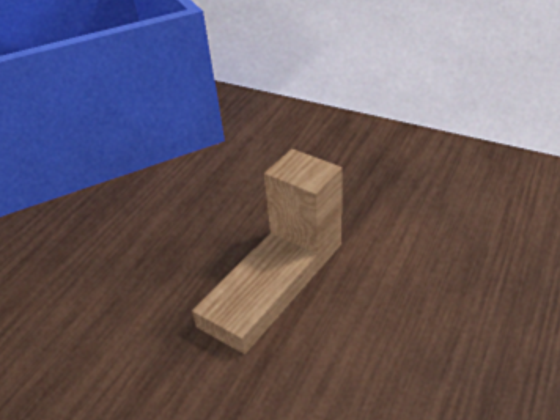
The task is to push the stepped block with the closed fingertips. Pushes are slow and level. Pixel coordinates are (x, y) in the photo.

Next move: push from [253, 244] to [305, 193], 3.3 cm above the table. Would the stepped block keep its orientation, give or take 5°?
Yes
